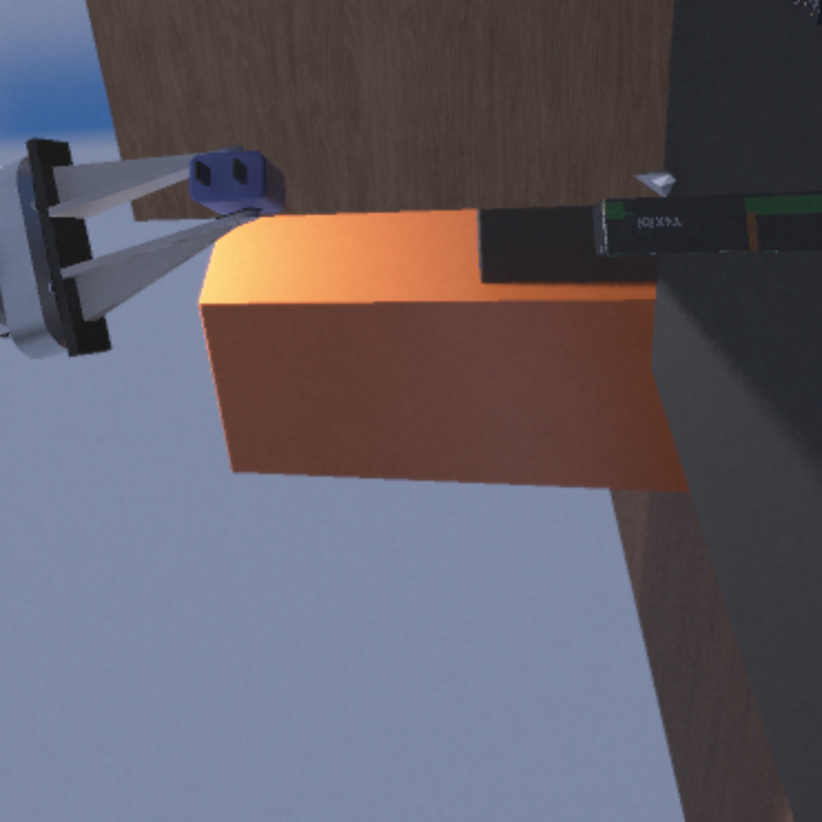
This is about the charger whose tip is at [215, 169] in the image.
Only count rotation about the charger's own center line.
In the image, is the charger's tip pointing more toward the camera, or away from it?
toward

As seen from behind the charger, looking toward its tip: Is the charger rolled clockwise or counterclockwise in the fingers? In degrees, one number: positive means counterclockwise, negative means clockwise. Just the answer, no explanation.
13

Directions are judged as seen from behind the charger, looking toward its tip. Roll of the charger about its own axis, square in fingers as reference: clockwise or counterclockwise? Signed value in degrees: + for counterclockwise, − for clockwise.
13
